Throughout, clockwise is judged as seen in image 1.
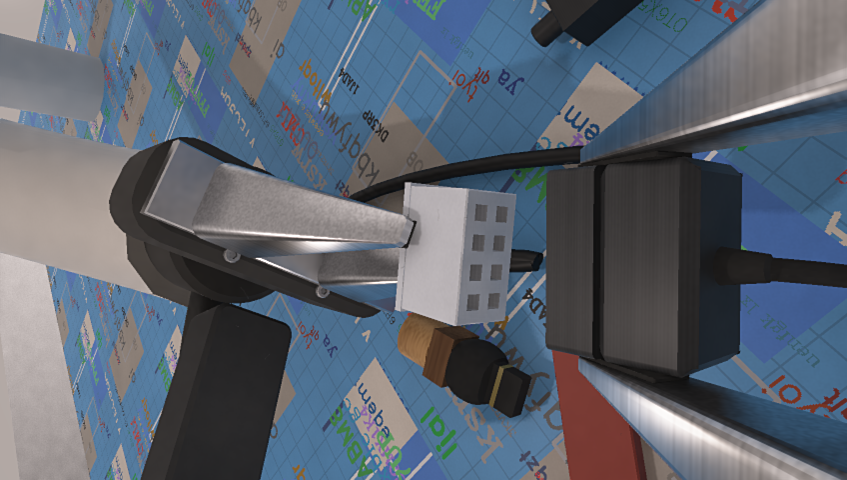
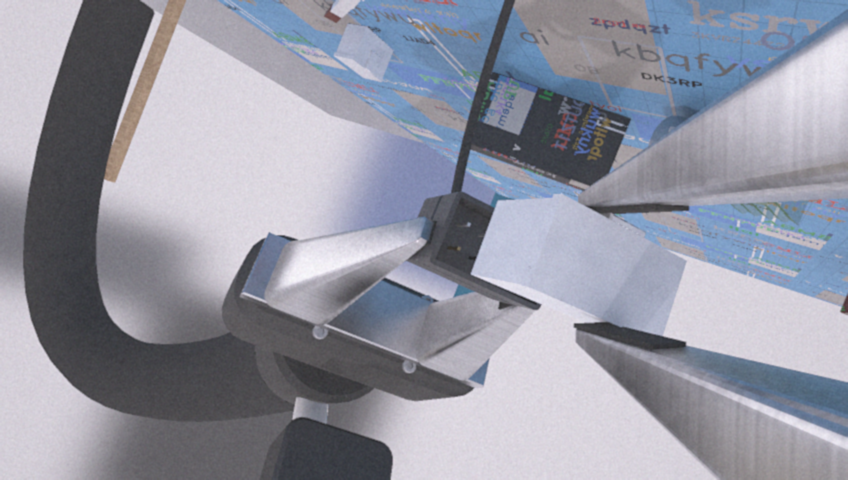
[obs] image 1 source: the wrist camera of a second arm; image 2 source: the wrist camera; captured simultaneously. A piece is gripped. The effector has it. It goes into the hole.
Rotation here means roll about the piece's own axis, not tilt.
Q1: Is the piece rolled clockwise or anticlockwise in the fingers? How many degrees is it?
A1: Anticlockwise, 21.1°
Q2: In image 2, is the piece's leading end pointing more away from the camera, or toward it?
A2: Away
